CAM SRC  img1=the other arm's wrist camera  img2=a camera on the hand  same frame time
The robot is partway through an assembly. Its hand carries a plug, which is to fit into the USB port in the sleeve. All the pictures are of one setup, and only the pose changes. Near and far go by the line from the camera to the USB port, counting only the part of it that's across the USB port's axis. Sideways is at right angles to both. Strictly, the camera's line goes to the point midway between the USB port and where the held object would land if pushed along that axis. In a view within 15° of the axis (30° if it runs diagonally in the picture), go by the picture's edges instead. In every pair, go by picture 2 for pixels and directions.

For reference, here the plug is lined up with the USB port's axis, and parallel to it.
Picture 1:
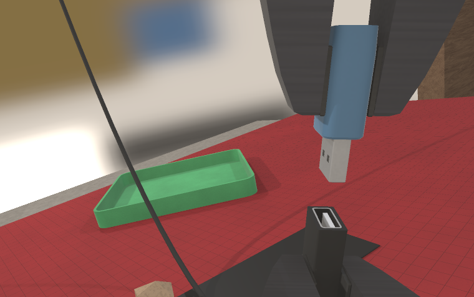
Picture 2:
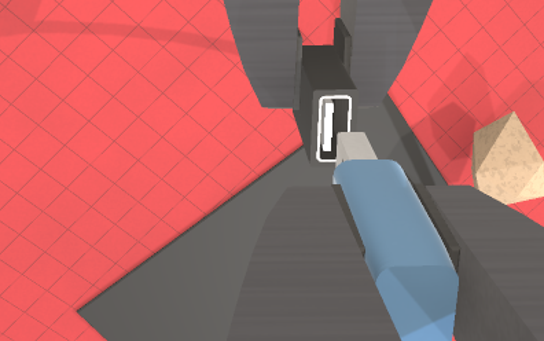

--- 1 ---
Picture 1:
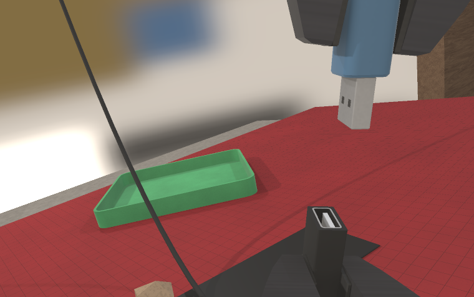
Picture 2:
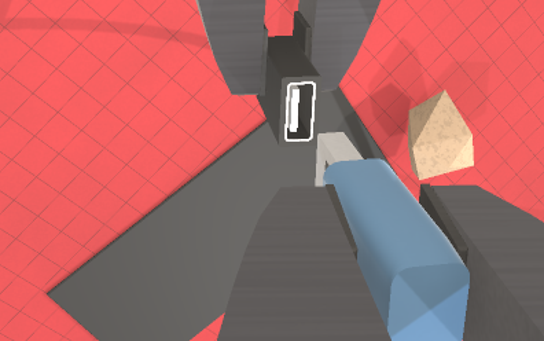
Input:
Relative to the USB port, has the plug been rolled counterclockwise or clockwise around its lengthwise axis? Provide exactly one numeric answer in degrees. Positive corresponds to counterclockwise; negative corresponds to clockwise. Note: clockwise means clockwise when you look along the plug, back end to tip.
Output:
0.6

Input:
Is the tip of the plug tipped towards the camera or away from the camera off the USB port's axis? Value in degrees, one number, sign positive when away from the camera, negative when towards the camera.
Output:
0.0

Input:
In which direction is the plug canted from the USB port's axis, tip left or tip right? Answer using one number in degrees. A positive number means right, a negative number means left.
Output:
-2.1

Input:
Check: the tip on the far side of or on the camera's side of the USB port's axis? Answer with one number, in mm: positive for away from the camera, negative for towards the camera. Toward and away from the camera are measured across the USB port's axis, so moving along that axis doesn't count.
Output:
-4.9

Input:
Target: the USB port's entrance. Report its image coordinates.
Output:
(300, 112)

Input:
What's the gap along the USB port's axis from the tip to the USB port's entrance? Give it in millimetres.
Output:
28.6 mm
